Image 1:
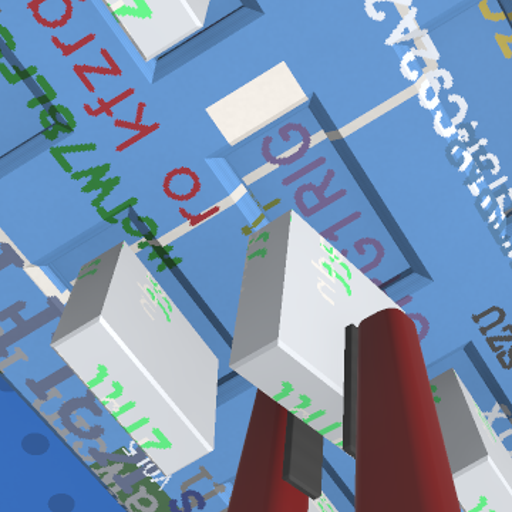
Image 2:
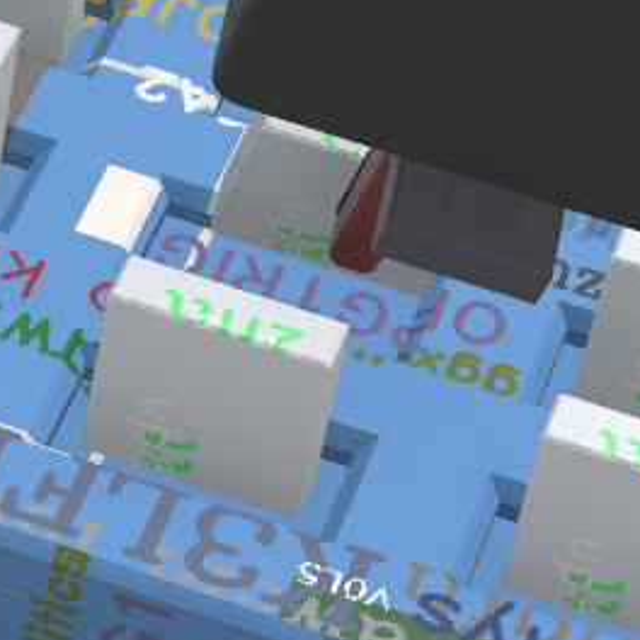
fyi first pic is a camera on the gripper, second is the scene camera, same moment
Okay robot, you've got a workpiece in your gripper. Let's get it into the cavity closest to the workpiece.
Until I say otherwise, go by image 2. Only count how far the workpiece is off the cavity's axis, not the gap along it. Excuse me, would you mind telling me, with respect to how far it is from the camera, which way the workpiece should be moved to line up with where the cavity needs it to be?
Farther from the camera
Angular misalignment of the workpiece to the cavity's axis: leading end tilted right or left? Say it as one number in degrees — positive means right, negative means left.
-9
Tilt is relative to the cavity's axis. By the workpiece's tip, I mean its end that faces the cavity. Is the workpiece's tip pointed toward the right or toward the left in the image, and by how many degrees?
Toward the left, 9°
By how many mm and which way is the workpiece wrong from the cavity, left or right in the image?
3.5 mm right
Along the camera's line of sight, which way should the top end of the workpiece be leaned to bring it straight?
Away from the camera
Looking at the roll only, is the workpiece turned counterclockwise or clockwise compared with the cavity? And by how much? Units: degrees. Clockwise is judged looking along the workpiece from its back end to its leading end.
counterclockwise, 9°
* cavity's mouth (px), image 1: (324, 222)
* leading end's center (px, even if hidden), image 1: (330, 273)
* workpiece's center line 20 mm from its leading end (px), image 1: (325, 388)
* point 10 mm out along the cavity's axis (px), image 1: (330, 251)
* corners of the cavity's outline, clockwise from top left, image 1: (223, 162), (309, 110), (416, 278), (337, 324)
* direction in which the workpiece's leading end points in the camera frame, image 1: [0.01, -0.62, 0.79]
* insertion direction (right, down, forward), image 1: [-0.12, -0.35, 0.93]
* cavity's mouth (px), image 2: (282, 267)
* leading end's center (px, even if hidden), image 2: (321, 238)
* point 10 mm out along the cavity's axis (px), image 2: (296, 201)
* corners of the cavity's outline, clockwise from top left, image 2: (170, 188), (431, 271), (398, 348), (133, 262)
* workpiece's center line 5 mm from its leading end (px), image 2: (333, 216)
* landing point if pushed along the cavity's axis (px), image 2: (310, 289)
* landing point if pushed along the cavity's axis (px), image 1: (325, 250)
